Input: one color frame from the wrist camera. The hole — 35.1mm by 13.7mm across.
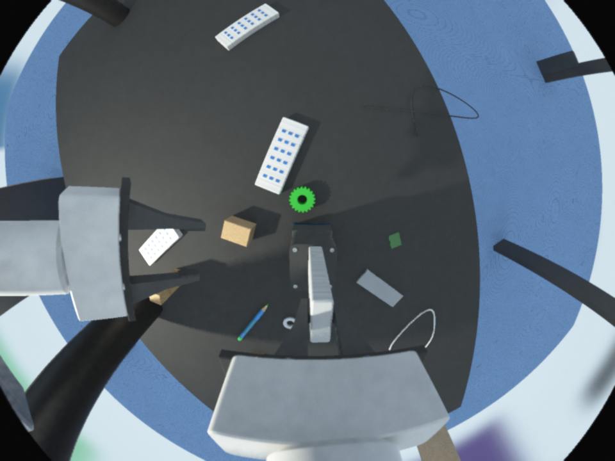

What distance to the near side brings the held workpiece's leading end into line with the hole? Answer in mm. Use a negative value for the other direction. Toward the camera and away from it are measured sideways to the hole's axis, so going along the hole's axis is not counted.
-8

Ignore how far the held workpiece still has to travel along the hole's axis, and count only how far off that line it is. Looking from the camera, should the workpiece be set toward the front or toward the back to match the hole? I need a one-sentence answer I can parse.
It should be set toward the back.

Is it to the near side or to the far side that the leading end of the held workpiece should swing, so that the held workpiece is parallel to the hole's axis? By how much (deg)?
0°

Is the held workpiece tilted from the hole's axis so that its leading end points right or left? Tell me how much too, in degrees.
0°

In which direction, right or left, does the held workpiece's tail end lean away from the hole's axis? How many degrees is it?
0°

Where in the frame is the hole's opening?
(314, 269)

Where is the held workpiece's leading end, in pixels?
(315, 262)

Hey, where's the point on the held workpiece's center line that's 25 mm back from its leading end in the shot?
(316, 274)

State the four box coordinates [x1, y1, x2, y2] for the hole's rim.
[307, 252, 322, 284]

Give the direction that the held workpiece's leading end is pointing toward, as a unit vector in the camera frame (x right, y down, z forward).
[-0.01, -0.27, 0.96]

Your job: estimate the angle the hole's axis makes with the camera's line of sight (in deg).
26

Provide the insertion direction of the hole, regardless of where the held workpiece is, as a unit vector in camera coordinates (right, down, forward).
[0.00, -0.26, 0.97]

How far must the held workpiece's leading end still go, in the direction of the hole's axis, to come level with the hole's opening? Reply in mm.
0 mm

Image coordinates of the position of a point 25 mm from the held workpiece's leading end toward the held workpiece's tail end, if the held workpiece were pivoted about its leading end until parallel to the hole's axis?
(316, 273)

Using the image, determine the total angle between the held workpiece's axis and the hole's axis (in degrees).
0
